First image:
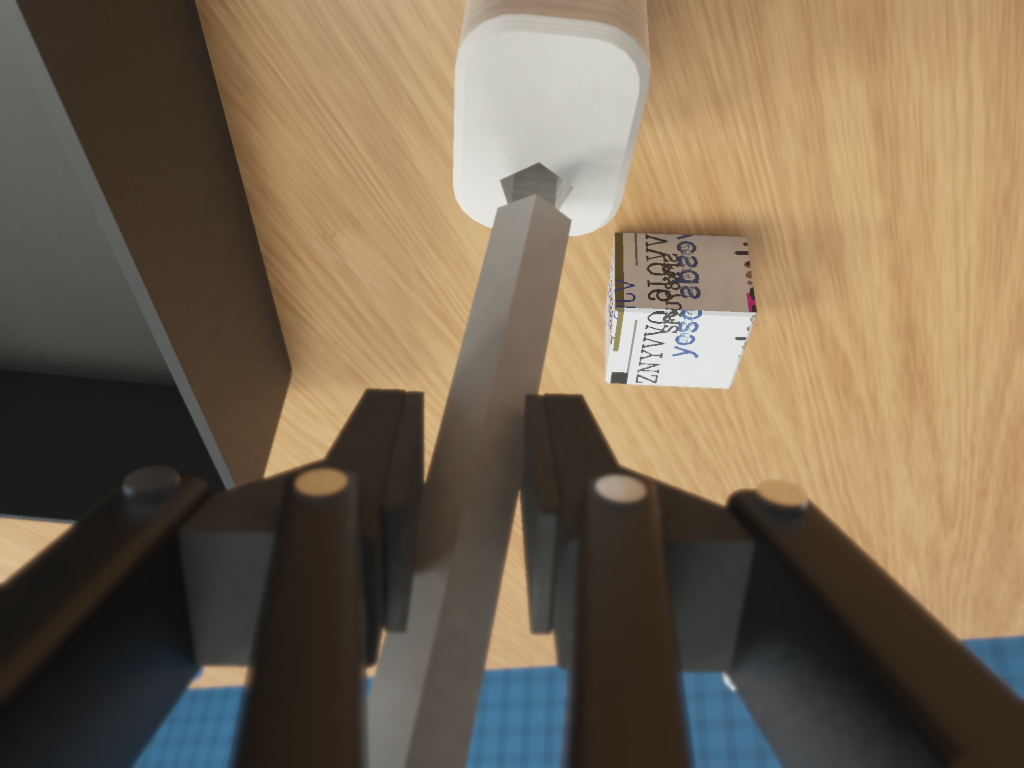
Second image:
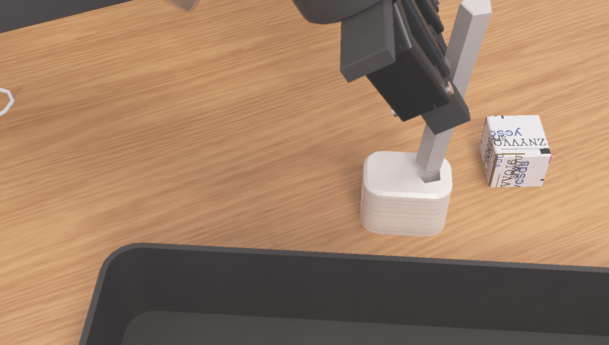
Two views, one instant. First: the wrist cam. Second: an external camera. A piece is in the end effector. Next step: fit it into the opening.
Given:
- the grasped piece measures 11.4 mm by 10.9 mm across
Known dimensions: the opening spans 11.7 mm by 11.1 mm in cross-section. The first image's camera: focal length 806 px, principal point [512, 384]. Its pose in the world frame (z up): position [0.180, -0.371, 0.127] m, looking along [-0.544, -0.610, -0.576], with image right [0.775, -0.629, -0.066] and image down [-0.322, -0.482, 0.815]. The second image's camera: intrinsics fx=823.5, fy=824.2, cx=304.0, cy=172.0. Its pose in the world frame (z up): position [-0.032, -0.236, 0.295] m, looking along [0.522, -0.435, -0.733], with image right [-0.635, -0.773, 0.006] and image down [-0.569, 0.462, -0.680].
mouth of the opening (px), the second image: [428, 173]

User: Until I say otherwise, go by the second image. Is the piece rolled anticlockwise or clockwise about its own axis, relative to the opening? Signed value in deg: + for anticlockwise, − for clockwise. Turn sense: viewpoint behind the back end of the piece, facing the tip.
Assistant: 1
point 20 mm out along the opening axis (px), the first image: [528, 286]
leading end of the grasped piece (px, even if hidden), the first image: [534, 220]

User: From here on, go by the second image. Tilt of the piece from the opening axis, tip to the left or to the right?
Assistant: left

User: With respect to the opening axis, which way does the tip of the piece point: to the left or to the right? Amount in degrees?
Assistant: 5° left
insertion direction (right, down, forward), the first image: [0.07, -0.81, 0.58]
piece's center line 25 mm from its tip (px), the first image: [504, 352]
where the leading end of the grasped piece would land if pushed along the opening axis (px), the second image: [426, 173]
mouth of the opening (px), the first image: [535, 192]
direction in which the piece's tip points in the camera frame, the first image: [0.18, -0.83, 0.52]

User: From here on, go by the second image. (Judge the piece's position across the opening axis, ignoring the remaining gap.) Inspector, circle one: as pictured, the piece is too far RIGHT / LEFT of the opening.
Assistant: Left

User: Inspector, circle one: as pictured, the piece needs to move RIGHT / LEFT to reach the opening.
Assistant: Right
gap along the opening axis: 7.1 mm
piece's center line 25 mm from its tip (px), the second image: [439, 125]
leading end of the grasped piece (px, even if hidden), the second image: [428, 162]

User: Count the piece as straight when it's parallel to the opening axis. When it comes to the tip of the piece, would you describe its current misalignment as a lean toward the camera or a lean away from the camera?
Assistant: Away

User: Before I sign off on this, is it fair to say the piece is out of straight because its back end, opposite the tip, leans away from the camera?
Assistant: No
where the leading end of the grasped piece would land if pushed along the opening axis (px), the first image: [536, 188]

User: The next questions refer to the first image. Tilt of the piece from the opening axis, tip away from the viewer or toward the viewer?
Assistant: toward

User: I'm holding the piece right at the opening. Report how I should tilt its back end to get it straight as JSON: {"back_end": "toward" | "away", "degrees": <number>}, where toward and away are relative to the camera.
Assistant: {"back_end": "toward", "degrees": 3}
